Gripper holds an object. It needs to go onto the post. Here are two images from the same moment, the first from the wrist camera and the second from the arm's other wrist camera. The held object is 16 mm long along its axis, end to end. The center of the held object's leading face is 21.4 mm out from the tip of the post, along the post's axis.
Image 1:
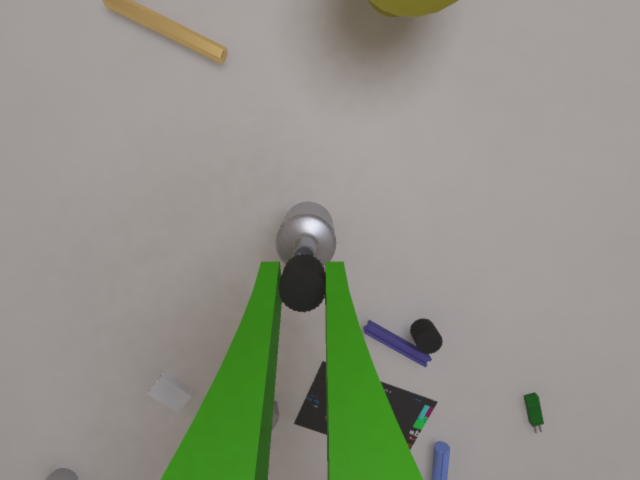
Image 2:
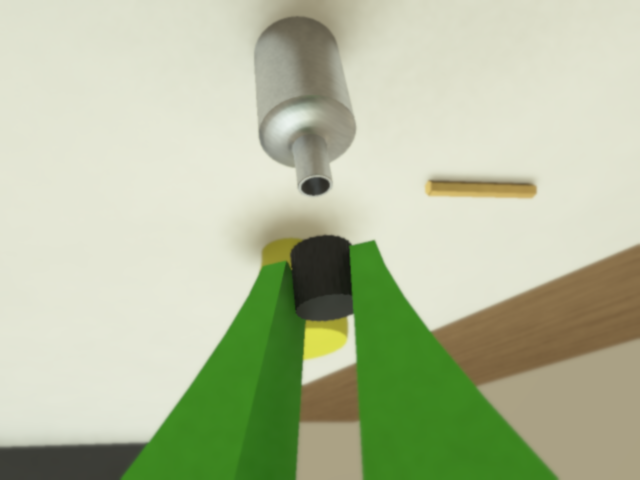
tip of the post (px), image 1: (304,256)
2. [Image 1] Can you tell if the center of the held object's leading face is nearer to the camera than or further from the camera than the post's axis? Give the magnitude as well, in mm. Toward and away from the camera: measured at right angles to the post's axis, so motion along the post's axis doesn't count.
0.2 mm further
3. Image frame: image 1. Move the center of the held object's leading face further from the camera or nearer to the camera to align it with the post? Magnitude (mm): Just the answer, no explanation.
0.2 mm nearer
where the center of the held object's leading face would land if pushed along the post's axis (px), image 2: (312,186)
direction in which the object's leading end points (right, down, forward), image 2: [-0.12, -0.84, 0.52]
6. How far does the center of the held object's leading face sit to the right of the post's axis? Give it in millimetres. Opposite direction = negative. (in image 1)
0.9
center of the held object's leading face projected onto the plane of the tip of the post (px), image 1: (306,257)
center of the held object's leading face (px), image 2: (321,251)
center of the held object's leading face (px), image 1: (304,274)
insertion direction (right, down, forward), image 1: [0.00, -0.26, 0.97]
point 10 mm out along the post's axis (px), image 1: (303,263)
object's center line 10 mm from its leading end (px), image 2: (326,287)
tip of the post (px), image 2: (315,186)
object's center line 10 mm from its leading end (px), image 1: (302,284)
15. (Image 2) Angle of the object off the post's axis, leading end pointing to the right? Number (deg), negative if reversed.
0
